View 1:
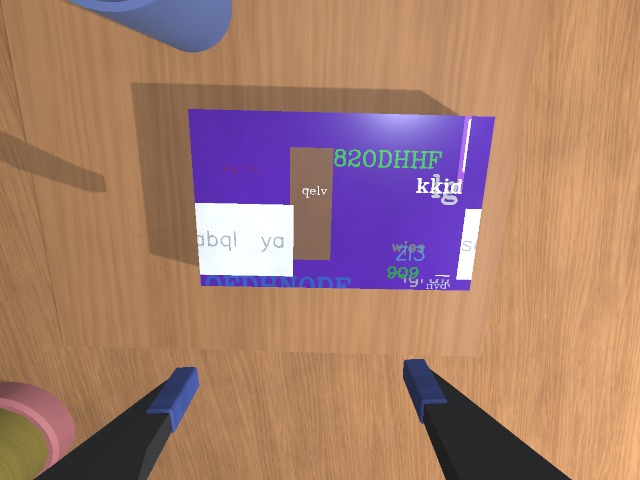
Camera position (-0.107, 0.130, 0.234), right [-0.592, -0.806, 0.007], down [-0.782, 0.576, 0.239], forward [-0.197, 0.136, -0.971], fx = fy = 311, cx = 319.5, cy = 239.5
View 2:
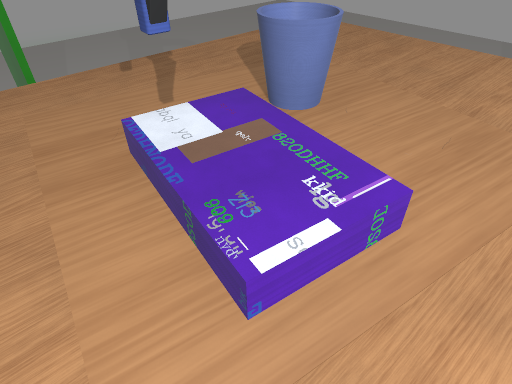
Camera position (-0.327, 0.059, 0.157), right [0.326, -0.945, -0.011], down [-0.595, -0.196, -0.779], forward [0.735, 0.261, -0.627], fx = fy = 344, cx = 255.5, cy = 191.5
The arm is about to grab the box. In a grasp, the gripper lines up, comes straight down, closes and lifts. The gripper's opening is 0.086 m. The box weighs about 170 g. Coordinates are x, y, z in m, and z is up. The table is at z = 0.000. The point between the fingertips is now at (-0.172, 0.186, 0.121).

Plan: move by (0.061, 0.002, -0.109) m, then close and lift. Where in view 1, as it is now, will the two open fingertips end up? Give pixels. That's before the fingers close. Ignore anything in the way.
(195, 219) and (314, 214)

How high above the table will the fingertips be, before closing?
0.012 m

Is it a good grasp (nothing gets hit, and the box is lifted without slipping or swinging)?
No

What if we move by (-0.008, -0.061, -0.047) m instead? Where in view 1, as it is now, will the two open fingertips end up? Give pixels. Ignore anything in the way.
(324, 272) and (482, 267)

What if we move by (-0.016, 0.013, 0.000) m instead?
(199, 416) and (396, 409)
